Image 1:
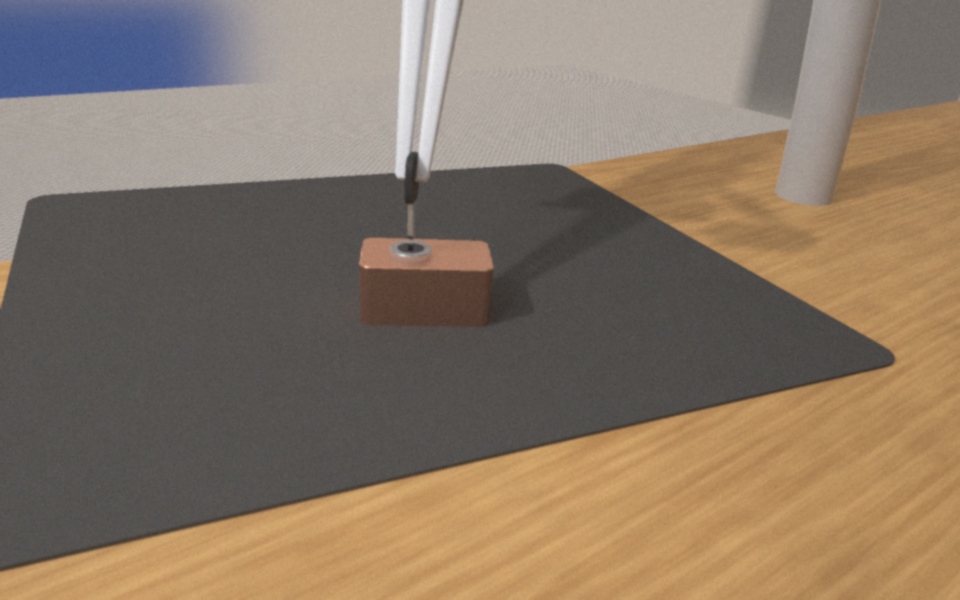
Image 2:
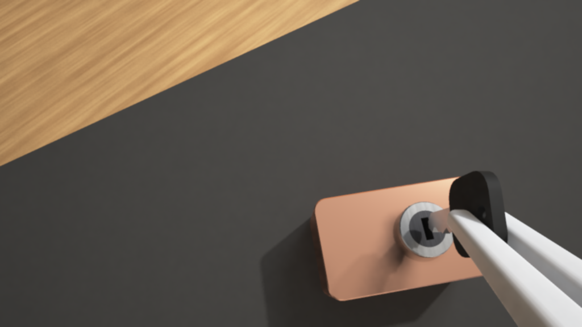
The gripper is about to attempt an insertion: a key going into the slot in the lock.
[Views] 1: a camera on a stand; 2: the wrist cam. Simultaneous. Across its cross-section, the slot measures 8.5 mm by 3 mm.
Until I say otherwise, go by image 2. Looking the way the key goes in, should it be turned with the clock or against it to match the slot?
Against it
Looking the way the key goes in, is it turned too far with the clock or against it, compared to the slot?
With it
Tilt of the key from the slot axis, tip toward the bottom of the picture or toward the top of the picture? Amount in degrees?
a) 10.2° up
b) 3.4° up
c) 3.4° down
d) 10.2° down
b
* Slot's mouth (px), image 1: x=410, y=248
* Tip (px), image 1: x=411, y=238
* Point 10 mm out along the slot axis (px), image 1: x=411, y=229
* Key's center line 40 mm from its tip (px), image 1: x=412, y=160
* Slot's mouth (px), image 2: x=427, y=228
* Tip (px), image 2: x=431, y=224
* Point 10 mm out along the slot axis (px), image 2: x=437, y=224
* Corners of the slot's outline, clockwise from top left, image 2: x=420, y=218, x=428, y=216, x=434, y=239, x=426, y=240
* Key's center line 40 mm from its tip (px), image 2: x=491, y=211
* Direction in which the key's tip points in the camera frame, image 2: [-0.02, 0.25, 0.97]
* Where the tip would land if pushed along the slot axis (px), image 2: x=426, y=226
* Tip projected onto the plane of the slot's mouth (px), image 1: x=410, y=248
